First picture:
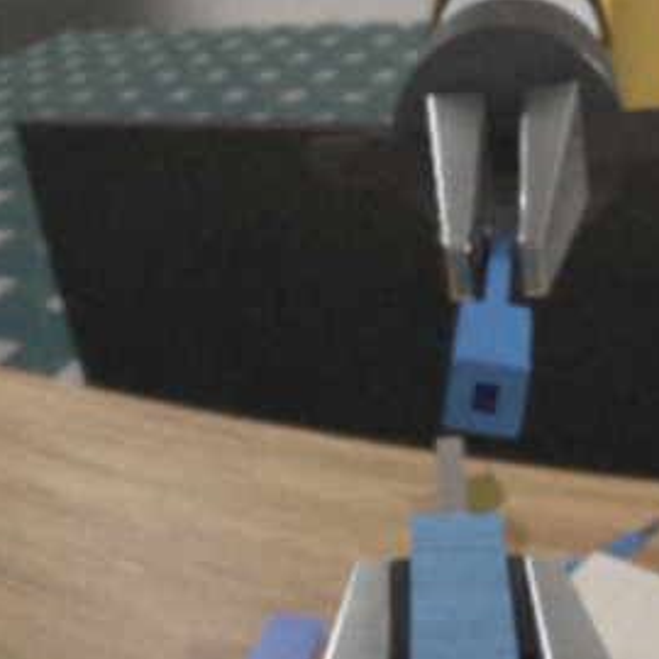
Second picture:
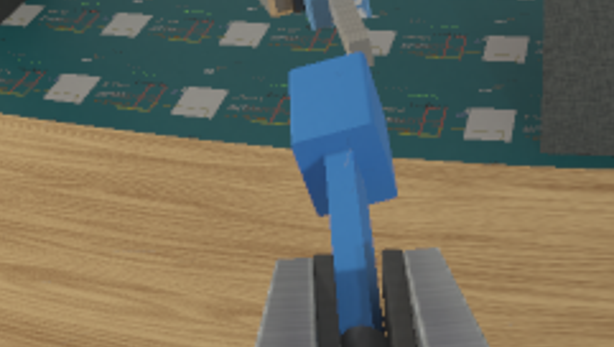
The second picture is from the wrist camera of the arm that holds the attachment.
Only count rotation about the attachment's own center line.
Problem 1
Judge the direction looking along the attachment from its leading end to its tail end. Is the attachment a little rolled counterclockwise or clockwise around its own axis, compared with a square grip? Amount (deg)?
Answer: 13.1 degrees clockwise
